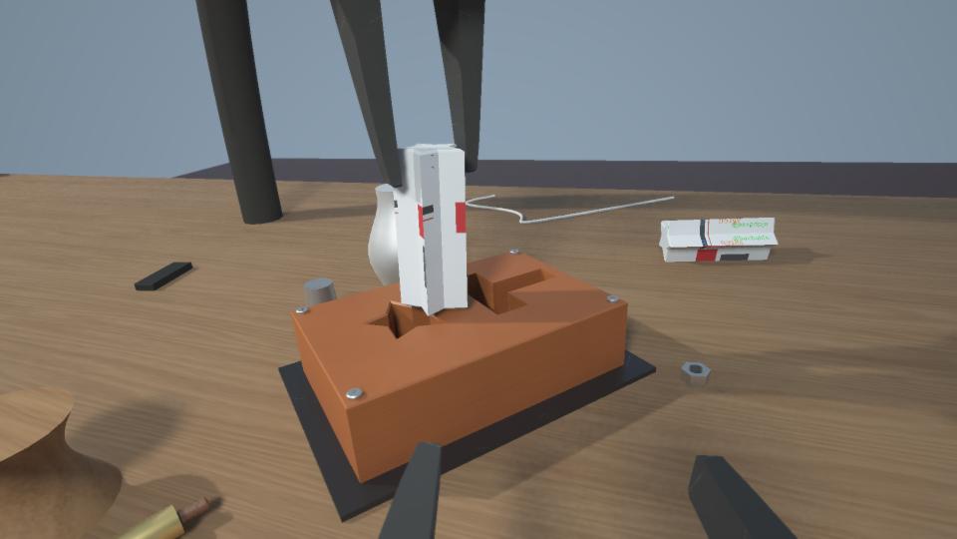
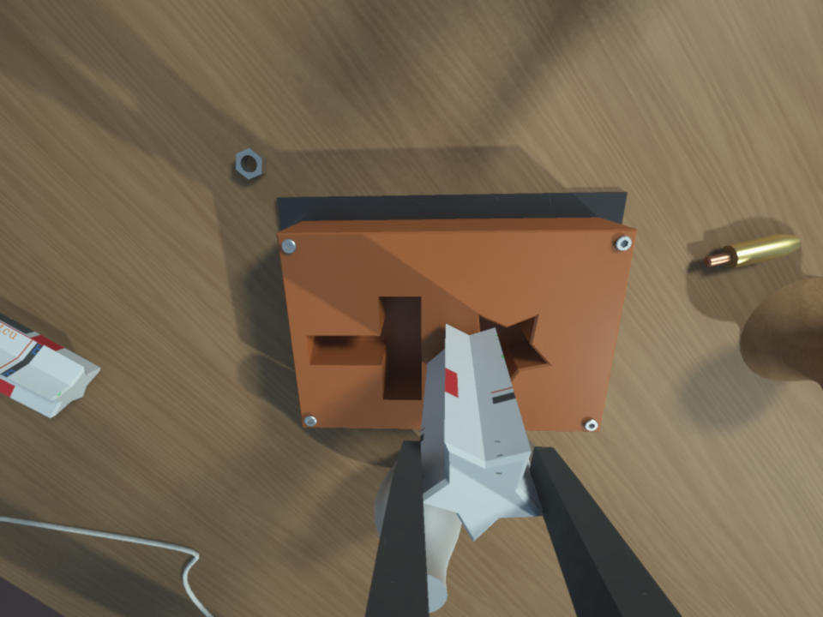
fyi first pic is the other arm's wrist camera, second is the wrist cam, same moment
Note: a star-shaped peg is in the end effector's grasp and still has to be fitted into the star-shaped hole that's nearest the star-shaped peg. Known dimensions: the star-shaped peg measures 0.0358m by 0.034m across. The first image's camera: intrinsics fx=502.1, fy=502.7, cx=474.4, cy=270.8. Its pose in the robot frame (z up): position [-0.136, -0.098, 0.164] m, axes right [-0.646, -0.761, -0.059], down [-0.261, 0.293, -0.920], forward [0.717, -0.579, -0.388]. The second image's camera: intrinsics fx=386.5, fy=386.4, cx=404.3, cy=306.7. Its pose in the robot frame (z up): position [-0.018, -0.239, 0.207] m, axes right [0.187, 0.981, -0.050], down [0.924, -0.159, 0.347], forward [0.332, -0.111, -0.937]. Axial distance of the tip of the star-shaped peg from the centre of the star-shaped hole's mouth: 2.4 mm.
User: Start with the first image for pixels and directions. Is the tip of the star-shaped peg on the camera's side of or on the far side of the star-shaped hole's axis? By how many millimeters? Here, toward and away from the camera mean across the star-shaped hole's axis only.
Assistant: Far side, 7.2 mm

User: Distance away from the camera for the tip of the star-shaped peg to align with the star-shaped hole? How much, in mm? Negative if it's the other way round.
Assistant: -7.2

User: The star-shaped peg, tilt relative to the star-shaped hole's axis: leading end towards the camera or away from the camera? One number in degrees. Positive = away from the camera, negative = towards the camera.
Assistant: -1

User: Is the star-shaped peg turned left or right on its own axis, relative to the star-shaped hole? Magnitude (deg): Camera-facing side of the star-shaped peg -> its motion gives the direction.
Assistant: Left, 4°

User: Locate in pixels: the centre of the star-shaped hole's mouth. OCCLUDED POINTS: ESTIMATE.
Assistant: (406, 316)

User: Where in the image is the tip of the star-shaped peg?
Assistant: (436, 302)

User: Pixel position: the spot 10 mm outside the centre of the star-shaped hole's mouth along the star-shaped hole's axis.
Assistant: (404, 299)

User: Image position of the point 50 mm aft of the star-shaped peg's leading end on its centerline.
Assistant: (432, 212)

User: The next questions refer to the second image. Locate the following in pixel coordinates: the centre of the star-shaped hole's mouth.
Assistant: (504, 351)

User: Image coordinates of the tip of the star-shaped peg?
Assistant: (466, 354)

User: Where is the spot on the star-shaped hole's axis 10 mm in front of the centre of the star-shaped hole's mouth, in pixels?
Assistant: (509, 361)

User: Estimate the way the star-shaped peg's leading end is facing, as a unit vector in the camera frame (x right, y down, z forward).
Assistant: [0.10, -0.35, 0.93]

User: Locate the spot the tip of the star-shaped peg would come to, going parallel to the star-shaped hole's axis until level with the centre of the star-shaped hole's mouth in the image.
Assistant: (466, 352)

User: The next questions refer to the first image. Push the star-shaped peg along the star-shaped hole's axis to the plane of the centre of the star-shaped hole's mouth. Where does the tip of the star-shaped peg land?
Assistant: (437, 306)
